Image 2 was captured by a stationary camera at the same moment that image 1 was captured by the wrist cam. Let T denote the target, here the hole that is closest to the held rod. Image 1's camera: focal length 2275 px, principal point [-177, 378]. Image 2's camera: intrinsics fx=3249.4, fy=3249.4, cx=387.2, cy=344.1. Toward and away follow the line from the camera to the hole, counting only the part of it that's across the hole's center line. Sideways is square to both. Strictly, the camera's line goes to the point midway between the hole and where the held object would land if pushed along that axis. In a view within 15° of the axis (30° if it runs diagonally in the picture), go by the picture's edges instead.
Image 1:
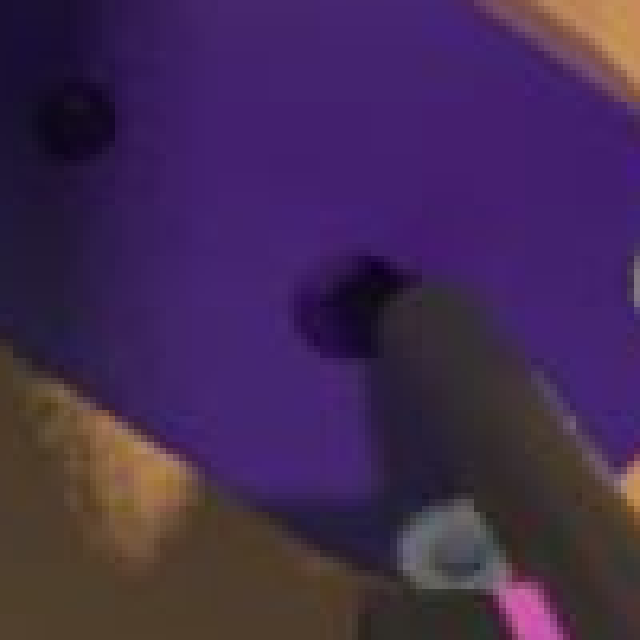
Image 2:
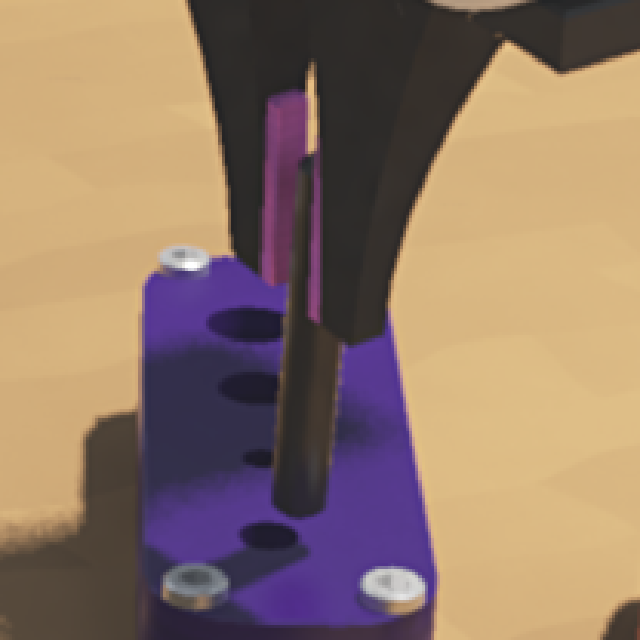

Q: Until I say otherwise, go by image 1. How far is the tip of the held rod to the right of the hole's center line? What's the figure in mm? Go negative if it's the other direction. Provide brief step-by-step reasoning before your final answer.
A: Tip at [429, 321], hole at [351, 307]
Gap along the axis ≈ 4.8 mm
Pushed straight in, it lands at [417, 292]
Its miss has a component of 67.5 px to the right
Scale that way ≈ 17.77 px/mm
Offset = 67.5 / 17.77 = 3.8 mm
Final answer: 3.8
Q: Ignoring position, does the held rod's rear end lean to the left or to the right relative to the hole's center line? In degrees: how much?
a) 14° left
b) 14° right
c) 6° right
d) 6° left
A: c
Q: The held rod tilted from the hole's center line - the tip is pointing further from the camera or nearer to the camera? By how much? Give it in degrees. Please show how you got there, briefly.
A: If it were straight, the held rod would be seen about 22° from end-on
It's seen about 30° from end-on
Its rear end leans 30 - 22 = 8° further from the camera, so its tip points nearer to the camera
Final answer: Nearer, 8°
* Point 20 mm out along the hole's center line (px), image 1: [392, 445]
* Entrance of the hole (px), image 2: [268, 535]
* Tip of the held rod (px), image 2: [298, 507]
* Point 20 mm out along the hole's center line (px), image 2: [277, 369]
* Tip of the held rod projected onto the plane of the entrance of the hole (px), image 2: [296, 546]
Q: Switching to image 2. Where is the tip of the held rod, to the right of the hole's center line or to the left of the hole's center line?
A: Right
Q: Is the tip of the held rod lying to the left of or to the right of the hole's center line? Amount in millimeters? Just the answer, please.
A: Right, 3.0 mm
